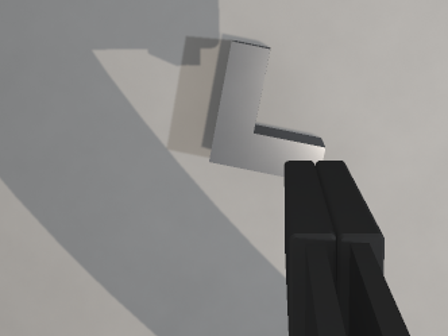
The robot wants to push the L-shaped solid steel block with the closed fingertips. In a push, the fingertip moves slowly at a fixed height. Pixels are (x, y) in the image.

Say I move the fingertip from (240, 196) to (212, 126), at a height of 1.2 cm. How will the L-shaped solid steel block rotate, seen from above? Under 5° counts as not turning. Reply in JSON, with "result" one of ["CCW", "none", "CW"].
{"result": "CW"}
